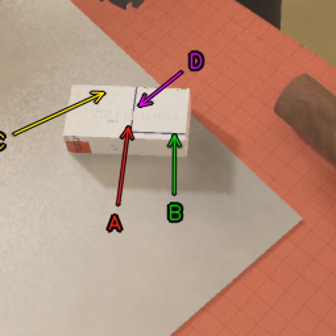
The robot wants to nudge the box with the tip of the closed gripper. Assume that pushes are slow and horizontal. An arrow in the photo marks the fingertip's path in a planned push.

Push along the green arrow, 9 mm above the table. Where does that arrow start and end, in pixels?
From (174, 193) to (174, 135)

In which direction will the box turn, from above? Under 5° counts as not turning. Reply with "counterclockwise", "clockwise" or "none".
counterclockwise
